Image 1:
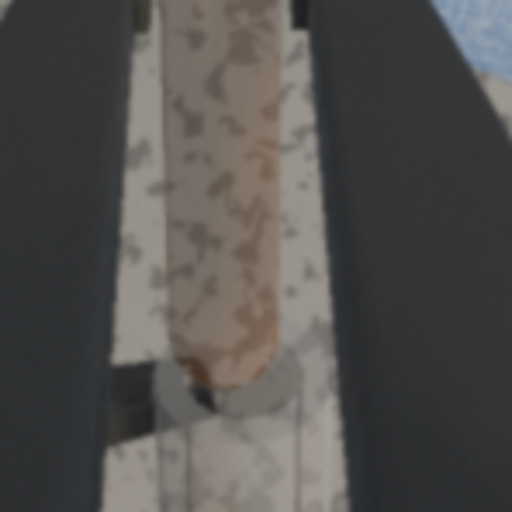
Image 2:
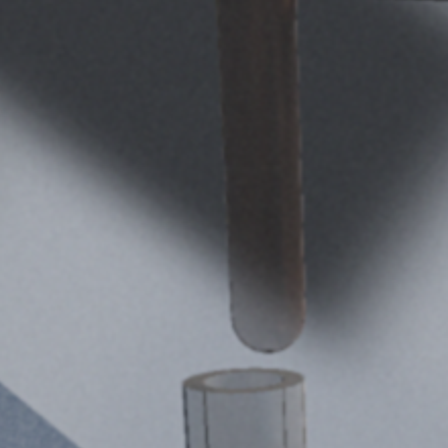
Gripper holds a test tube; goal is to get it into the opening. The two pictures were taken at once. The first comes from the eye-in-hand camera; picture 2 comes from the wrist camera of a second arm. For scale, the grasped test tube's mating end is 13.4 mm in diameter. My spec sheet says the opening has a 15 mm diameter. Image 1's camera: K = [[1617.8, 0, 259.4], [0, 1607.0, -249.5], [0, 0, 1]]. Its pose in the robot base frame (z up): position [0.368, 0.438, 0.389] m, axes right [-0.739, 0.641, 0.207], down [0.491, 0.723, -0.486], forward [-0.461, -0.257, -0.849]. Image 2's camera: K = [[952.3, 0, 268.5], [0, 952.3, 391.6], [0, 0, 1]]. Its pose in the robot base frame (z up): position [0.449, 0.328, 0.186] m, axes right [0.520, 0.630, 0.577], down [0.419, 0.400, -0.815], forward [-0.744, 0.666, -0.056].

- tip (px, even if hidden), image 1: [224, 371]
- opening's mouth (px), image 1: [243, 373]
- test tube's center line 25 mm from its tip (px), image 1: [222, 209]
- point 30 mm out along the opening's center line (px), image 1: [243, 184]
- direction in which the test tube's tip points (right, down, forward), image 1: [0.00, 0.92, 0.40]
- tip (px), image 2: [269, 351]
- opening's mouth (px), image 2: [243, 379]
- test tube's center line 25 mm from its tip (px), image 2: [264, 211]
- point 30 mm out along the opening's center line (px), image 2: [236, 215]
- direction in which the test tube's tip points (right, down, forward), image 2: [0.04, 0.98, 0.22]
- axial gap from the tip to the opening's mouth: 6 mm
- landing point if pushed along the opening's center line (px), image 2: [270, 382]
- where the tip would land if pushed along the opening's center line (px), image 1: [224, 406]

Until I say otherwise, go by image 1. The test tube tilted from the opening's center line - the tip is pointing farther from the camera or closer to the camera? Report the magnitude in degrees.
0 deg

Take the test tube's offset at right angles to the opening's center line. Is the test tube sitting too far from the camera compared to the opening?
No

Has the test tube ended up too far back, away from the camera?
No

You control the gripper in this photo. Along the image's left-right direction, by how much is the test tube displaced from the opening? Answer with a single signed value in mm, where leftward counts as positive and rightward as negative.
+2 mm
